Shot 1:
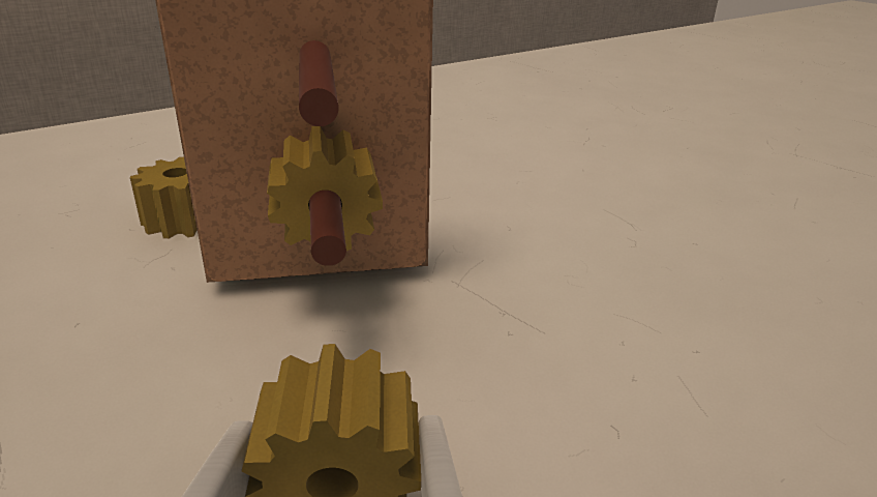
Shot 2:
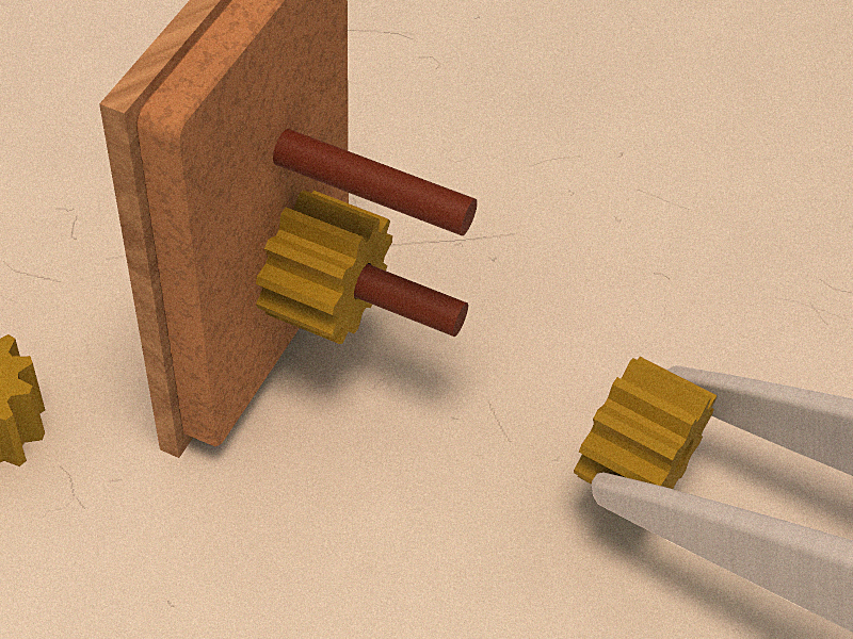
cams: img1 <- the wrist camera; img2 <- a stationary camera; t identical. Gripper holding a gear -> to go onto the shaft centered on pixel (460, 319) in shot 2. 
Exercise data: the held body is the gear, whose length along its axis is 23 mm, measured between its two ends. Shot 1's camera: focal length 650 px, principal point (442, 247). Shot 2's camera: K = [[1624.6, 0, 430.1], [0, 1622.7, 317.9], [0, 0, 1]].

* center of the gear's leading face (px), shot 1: (339, 404)
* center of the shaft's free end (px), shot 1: (328, 250)
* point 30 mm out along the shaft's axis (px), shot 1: (333, 313)
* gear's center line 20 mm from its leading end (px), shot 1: (333, 474)
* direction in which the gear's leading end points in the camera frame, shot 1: [-0.07, -0.51, 0.86]
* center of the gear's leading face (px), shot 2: (607, 416)
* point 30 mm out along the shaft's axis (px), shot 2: (564, 360)
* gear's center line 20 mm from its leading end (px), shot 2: (674, 451)
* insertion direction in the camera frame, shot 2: [-0.90, -0.36, 0.24]
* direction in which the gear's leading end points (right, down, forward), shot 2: [-0.85, -0.44, 0.29]
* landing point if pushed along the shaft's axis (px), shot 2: (457, 356)
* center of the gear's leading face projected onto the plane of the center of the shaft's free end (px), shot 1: (331, 298)
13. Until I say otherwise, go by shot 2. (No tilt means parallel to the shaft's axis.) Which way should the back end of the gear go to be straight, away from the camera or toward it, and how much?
Away from the camera, 3 degrees.
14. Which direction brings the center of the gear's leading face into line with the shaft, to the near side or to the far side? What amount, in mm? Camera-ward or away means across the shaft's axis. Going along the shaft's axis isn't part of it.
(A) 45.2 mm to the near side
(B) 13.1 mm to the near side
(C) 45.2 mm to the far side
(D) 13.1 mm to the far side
B
